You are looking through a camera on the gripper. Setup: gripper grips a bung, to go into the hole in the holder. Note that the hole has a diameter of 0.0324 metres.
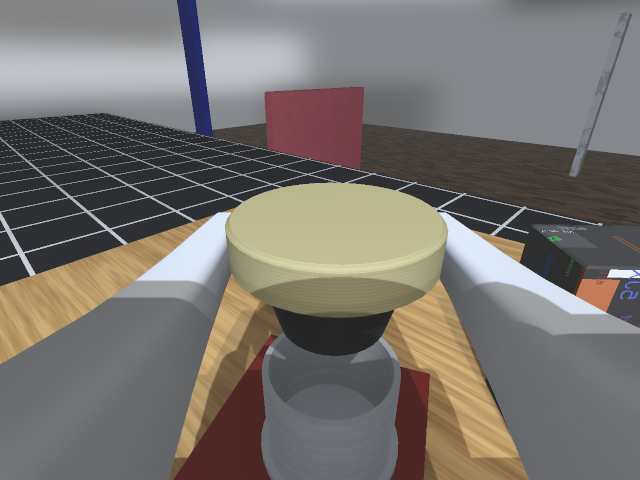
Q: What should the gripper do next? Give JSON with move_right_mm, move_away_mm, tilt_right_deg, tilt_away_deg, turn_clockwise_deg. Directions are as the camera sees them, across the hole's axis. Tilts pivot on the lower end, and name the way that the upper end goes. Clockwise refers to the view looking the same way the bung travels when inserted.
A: {"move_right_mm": -0.2, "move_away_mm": 0.0, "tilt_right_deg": 0, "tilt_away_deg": 0, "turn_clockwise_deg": 0}

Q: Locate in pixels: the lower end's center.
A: (332, 317)

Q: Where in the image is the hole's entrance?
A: (330, 363)

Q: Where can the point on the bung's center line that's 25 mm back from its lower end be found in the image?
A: (334, 221)

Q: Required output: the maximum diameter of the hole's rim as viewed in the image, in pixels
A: 126 px

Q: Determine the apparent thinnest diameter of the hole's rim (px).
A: 97 px

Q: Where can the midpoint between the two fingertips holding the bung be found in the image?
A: (331, 227)

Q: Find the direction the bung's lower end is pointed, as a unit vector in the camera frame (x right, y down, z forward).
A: [0.01, 0.90, 0.43]

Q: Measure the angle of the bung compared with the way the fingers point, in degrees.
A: 91 degrees

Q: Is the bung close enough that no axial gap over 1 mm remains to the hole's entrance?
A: No

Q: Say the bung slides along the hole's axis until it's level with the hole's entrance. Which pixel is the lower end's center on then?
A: (331, 363)

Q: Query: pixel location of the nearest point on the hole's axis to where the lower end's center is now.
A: (331, 317)
